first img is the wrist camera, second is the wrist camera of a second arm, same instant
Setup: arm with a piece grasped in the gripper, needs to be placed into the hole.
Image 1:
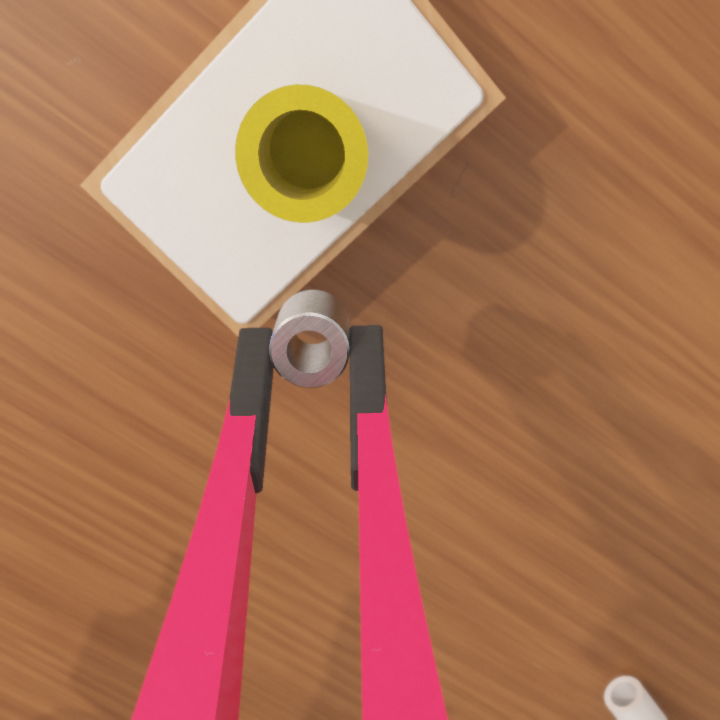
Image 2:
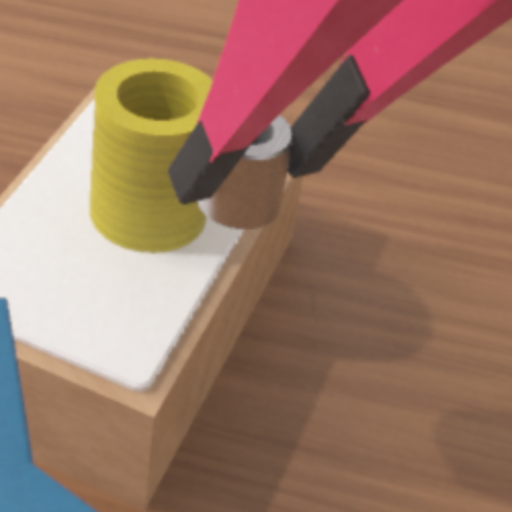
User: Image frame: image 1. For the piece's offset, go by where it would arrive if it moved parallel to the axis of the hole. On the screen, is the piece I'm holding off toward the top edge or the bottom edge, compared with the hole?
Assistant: bottom
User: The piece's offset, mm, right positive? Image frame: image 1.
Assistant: 1.6 mm
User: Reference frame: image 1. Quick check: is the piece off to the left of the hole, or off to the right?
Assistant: It's off to the right.
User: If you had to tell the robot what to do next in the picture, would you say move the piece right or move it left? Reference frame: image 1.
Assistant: I'd say move it left.
